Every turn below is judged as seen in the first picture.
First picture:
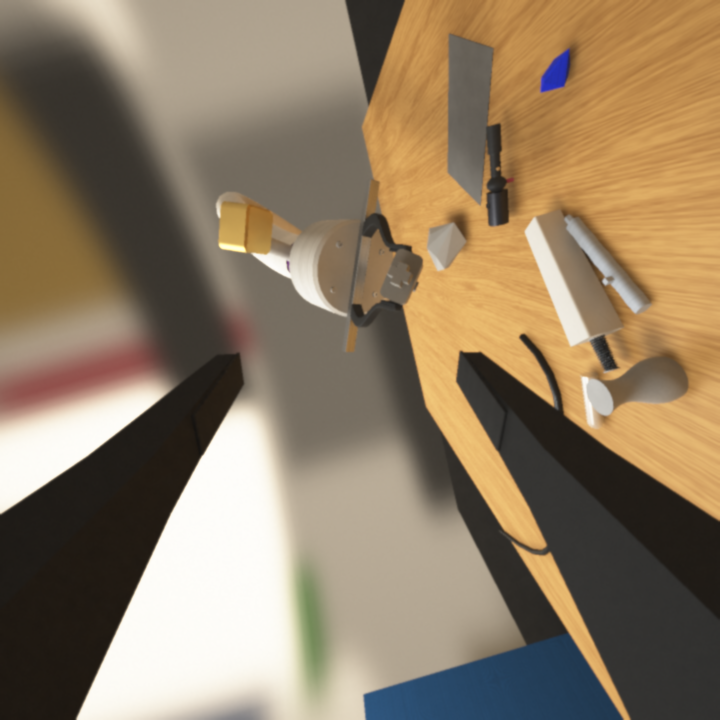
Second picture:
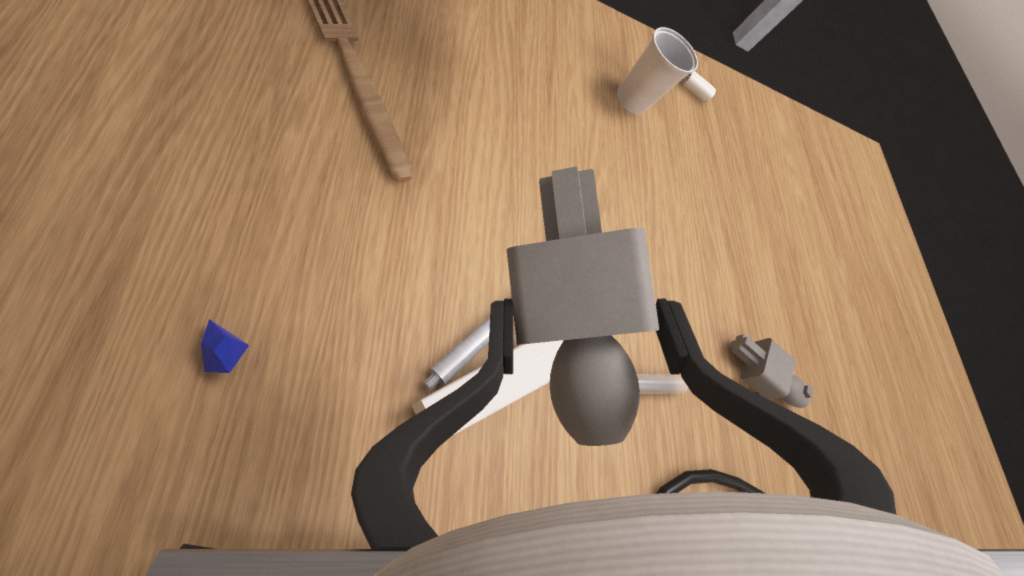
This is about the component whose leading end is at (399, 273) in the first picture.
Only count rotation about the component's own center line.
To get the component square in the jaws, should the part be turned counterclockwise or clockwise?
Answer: Counterclockwise

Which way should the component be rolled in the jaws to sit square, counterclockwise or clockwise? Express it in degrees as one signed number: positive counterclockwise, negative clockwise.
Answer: +13
